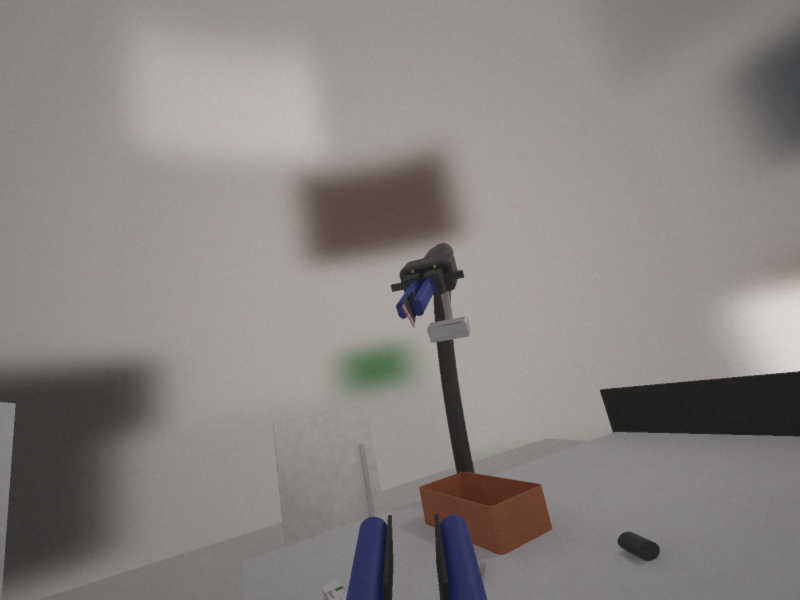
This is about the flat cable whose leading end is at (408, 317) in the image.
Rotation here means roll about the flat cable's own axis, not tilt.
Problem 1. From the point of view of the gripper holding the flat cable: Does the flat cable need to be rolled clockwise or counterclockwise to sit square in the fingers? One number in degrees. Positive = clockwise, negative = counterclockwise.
-11
